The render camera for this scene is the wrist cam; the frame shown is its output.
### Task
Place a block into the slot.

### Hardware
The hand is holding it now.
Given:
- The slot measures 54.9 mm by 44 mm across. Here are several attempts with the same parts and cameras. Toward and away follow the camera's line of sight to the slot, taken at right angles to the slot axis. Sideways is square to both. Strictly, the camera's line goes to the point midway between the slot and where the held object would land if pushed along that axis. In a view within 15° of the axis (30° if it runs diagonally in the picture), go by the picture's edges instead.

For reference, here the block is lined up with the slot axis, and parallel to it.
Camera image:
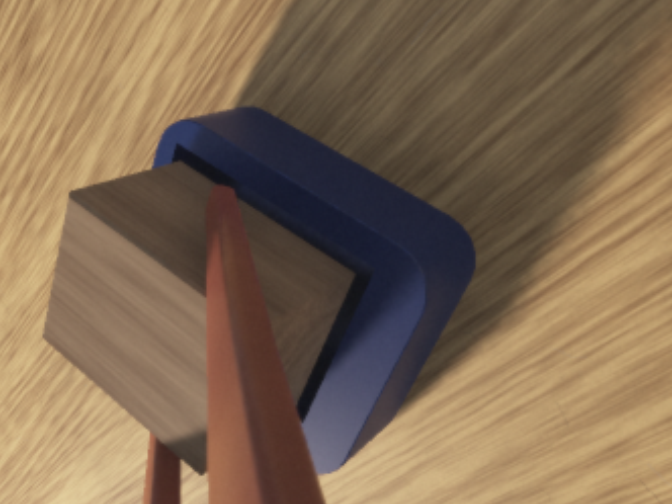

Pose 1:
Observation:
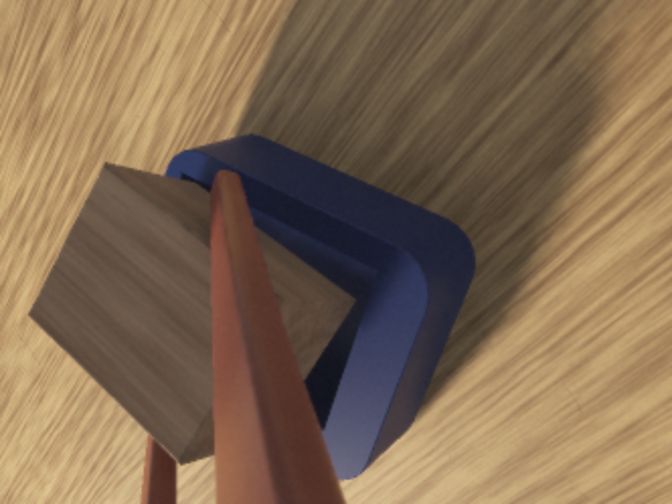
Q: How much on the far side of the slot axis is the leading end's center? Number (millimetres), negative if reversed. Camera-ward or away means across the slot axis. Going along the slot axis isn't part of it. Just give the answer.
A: 0.1

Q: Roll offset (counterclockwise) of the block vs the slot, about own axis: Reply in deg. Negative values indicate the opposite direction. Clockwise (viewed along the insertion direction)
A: -8
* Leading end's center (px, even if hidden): (230, 307)
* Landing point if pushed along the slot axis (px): (250, 297)

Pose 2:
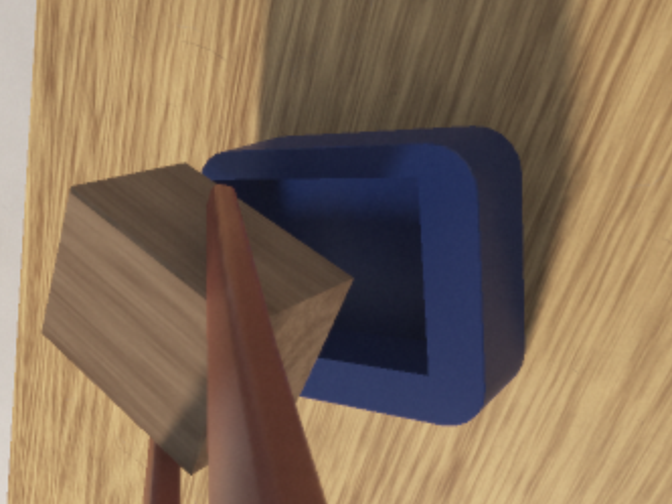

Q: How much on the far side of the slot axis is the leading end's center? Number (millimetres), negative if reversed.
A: 7.9

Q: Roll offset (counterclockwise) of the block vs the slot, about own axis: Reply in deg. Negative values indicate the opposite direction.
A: -29
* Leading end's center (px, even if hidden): (240, 286)
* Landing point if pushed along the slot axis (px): (282, 266)

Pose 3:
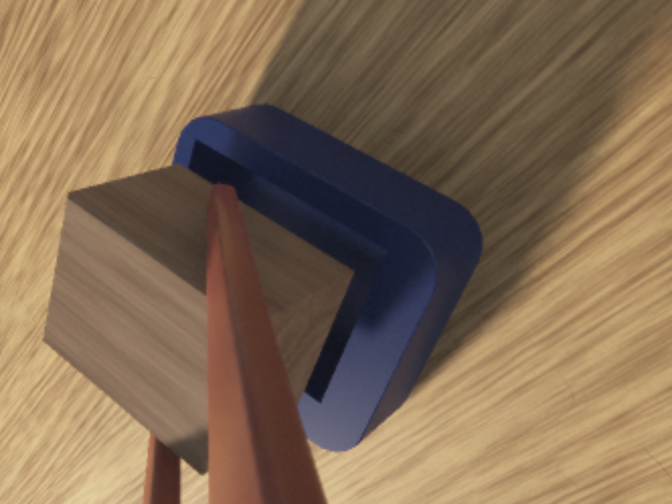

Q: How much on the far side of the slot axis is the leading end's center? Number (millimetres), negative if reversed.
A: -2.2

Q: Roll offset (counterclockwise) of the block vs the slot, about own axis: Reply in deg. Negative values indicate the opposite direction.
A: 0
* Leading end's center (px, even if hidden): (239, 284)
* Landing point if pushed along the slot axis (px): (266, 271)

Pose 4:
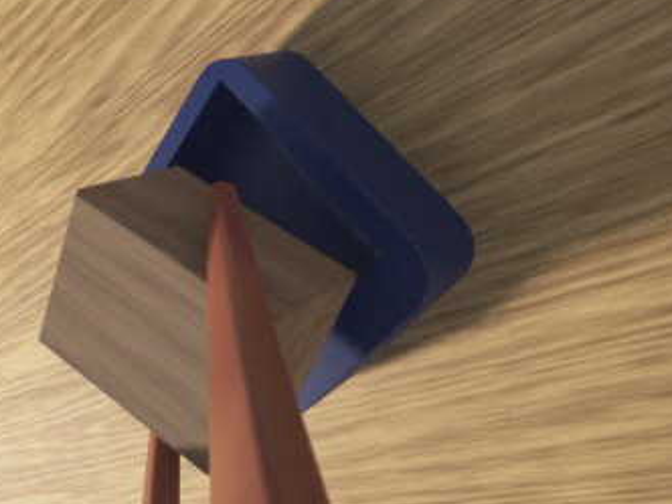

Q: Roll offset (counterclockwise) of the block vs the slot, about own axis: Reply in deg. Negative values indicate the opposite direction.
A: 17
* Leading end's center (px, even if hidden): (236, 287)
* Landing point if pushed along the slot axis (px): (260, 275)

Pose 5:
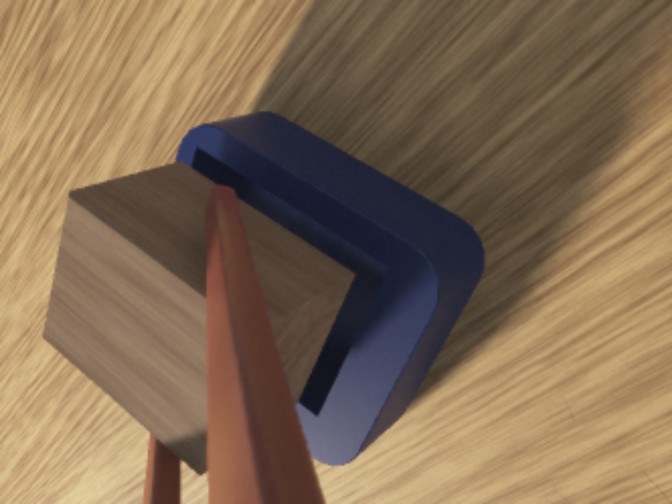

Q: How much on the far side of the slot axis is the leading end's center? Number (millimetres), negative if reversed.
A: -2.0

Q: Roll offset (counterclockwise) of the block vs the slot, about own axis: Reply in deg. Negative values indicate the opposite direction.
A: 0
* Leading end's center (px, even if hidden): (239, 283)
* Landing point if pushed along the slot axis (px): (260, 273)

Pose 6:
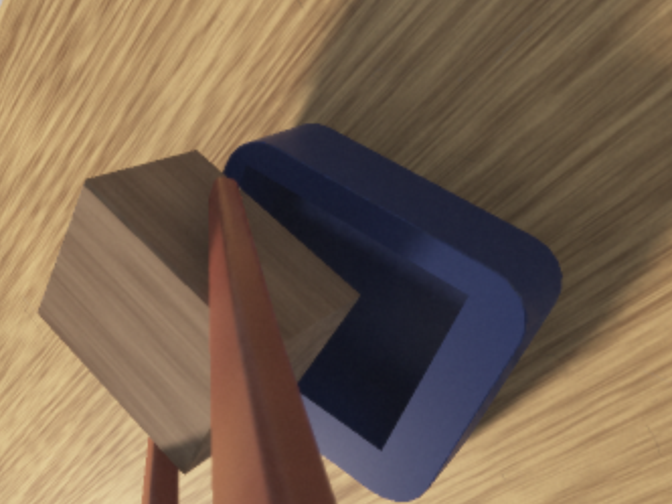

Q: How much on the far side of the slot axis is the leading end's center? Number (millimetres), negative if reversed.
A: 10.5

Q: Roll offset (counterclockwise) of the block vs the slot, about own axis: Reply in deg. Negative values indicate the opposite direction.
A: -10
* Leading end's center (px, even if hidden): (240, 280)
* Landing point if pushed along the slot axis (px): (251, 275)

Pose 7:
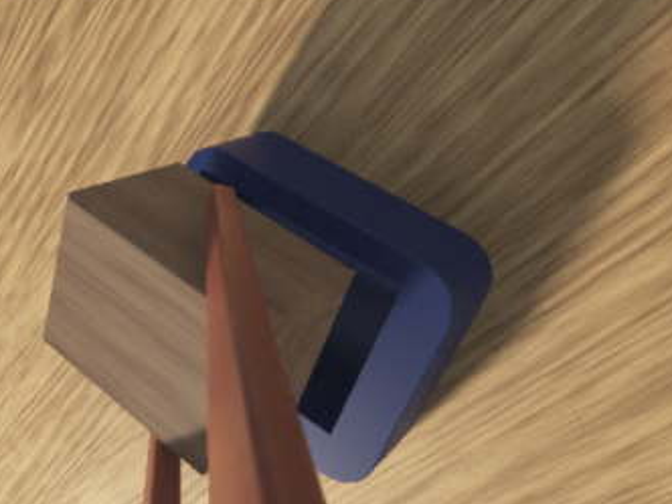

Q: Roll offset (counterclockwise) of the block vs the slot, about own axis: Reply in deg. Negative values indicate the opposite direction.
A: 0
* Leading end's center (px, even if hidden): (239, 283)
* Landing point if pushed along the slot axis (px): (259, 273)
